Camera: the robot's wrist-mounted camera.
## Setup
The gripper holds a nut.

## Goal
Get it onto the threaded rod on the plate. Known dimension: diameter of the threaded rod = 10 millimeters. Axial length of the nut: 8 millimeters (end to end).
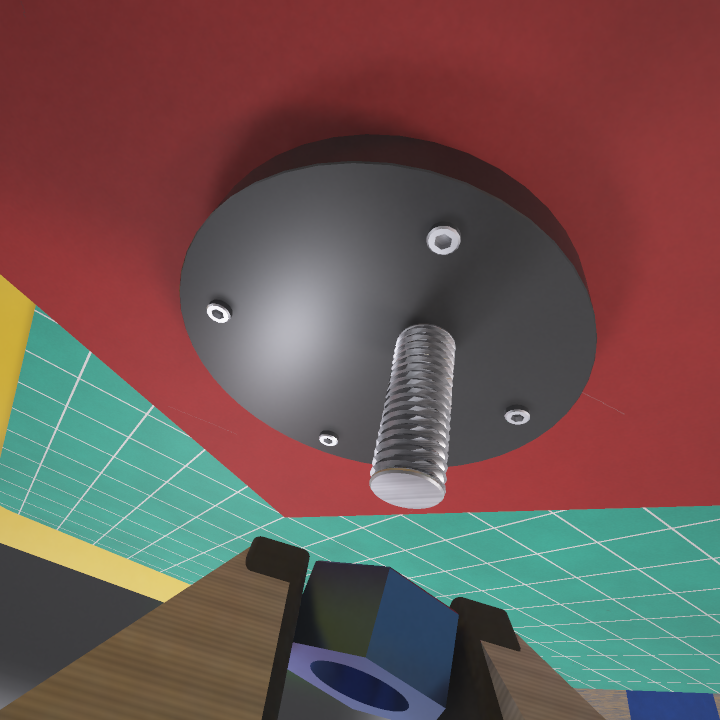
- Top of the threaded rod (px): (405, 491)
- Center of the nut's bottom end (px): (381, 601)
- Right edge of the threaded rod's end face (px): (443, 498)
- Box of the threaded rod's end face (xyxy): [369, 471, 444, 509]
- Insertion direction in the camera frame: [0.20, -0.71, 0.68]
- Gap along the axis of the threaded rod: 12.1 mm
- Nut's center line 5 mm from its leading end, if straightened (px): (373, 652)
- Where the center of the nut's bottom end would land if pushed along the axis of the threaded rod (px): (395, 502)

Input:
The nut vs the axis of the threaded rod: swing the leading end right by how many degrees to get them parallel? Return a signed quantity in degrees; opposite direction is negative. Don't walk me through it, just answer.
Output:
-6.8

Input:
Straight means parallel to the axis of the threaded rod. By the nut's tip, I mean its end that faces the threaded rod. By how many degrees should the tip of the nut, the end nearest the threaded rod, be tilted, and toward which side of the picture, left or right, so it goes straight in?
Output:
6.8° to the left

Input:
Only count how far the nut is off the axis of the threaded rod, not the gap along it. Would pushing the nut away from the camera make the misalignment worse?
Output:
Yes

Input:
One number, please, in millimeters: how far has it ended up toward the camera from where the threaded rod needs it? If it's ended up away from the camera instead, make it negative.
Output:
-3.5 mm

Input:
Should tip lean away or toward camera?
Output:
toward

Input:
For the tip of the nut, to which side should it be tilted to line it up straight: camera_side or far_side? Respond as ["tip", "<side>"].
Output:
["tip", "camera_side"]
